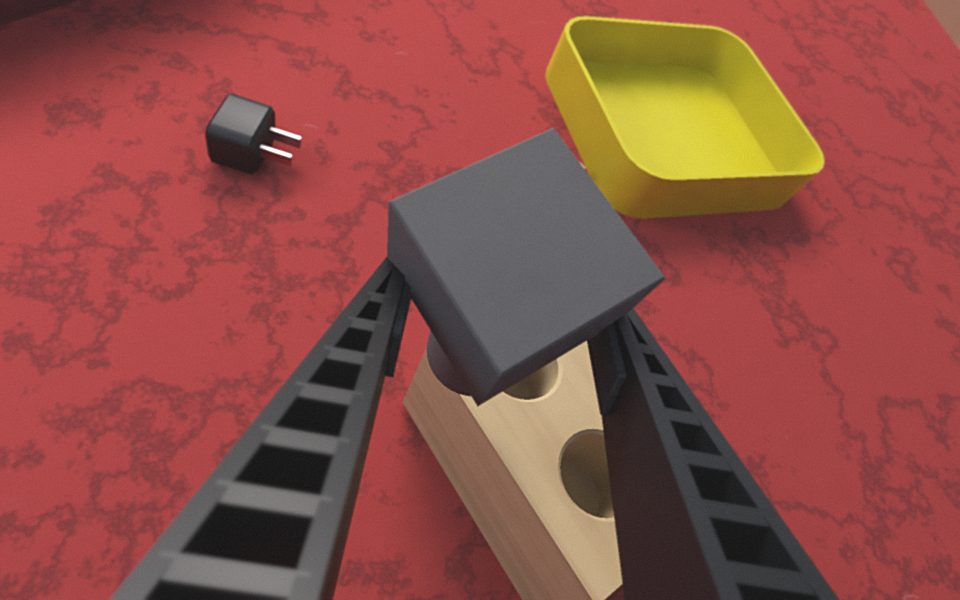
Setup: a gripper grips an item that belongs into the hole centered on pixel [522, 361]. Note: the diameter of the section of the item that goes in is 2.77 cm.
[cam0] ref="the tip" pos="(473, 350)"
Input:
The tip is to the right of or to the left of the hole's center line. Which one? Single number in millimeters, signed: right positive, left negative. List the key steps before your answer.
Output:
Tip at (473, 350), hole at (522, 361)
Gap along the axis ≈ 28.5 mm
Pushed straight in, it lands at (451, 387)
Its miss has a component of 71.9 px left
Scale that way ≈ 2.81 px/mm
Offset = 71.9 / 2.81 = 25.6 mm
Answer: -25.6
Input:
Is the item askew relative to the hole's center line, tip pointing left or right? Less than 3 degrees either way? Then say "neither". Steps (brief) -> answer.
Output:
Tip at (473, 350)
50 mm back along its center line: (507, 283)
If it were straight, that would be at (530, 253)
The difference has a component of 23.2 px left
At about 4.34 px/mm, that's 23.2 / 4.34 = 5.3 mm
Its upper end leans asin(5.3 / 50) = 6° that way, so its tip points right
Answer: Right
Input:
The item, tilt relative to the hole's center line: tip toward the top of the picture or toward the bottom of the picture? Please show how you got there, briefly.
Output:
Tip at (473, 350)
50 mm back along its center line: (507, 283)
If it were straight, that would be at (530, 253)
The difference has a component of 31.4 px toward the bottom of the picture
At about 3.72 px/mm, that's 31.4 / 3.72 = 8.4 mm
Its upper end leans asin(8.4 / 50) = 10° that way, so its tip points toward the top of the picture
Answer: Up
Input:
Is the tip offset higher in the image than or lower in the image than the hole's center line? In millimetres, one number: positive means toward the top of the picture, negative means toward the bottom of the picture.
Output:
-13.0
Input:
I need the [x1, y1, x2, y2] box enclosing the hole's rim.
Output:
[484, 326, 559, 398]
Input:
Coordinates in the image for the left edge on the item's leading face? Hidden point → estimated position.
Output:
(426, 346)
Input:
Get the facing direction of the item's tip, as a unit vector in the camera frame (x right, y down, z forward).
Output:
[-0.16, 0.37, 0.92]
